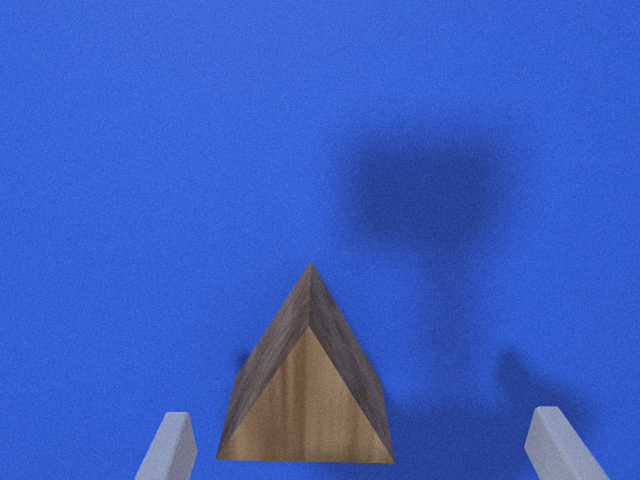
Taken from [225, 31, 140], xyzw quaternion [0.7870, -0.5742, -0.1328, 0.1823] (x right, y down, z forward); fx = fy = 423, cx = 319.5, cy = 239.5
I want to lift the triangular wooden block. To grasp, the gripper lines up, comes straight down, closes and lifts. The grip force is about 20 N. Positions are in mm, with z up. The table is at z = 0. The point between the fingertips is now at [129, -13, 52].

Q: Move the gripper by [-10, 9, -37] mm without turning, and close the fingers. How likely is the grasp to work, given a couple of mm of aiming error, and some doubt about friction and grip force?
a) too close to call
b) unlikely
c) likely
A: a
